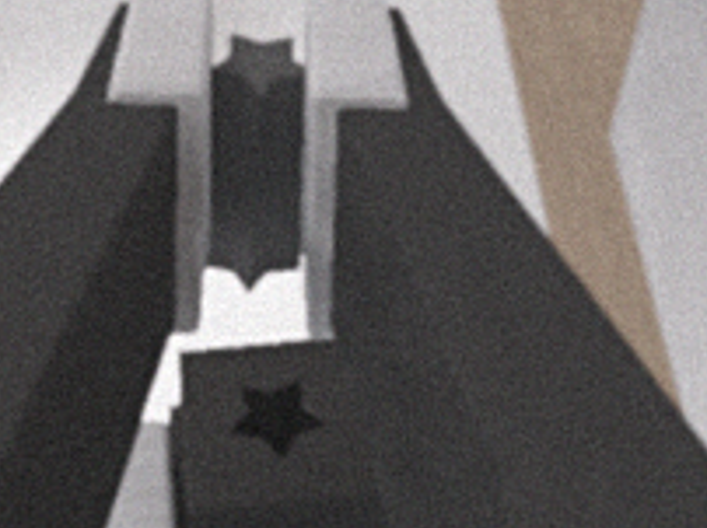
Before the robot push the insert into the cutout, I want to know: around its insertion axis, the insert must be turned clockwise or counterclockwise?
Counterclockwise

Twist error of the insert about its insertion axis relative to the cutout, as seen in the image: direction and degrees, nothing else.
clockwise 7.1°

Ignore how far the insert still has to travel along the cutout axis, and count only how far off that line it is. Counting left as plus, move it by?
-3 mm

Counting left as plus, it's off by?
3 mm

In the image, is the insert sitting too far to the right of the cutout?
No

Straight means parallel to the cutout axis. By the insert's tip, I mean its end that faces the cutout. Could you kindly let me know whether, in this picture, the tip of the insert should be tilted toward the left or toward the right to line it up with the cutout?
The tip should be tilted toward the right.

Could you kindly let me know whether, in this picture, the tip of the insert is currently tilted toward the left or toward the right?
The tip is tilted toward the left.
